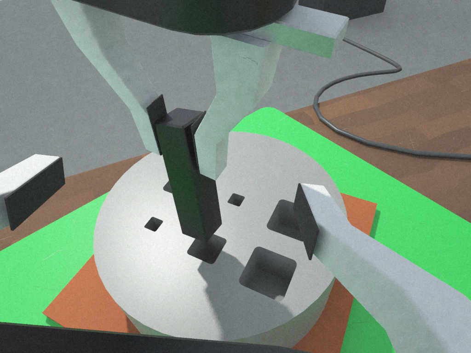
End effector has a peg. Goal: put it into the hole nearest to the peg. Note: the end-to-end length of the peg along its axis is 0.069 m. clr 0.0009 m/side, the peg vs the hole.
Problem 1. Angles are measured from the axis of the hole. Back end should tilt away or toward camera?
toward
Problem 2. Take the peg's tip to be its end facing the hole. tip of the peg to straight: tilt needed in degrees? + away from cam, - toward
+12°
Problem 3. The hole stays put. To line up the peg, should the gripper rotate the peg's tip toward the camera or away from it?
Rotate the tip 12° away from the camera.
